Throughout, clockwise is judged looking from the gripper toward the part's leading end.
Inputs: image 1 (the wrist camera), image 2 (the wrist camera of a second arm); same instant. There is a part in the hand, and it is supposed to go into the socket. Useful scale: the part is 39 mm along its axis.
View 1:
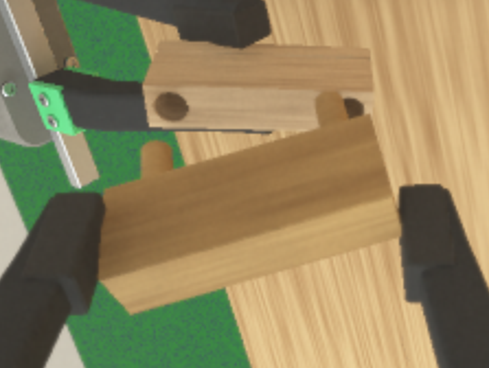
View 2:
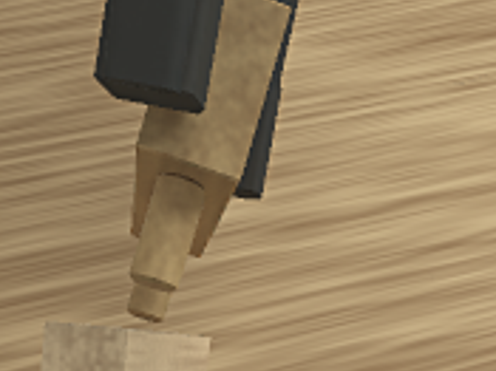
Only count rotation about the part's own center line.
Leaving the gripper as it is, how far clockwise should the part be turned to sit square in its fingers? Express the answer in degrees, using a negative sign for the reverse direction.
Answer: +13
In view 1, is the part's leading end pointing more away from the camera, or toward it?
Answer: away
